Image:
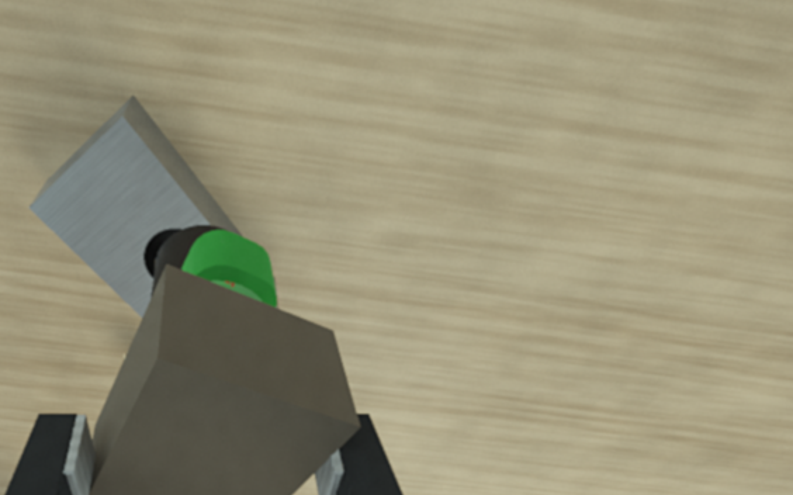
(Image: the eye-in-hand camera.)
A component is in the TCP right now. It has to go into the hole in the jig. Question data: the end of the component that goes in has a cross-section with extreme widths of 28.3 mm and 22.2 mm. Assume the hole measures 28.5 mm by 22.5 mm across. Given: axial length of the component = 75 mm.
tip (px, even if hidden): x=203, y=268
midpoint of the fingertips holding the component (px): x=203, y=436
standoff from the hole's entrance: 67.1 mm

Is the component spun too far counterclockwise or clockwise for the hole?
Counterclockwise
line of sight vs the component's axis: 31°

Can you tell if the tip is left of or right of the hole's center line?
right

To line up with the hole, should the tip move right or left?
left

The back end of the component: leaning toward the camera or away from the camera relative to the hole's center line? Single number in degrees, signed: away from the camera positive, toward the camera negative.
1

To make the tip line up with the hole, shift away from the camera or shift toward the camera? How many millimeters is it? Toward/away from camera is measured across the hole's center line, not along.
away, 35.3 mm
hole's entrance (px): x=176, y=260
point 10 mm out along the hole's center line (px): x=174, y=272
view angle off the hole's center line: 29°
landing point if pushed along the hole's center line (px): x=210, y=179
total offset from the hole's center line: 36.6 mm
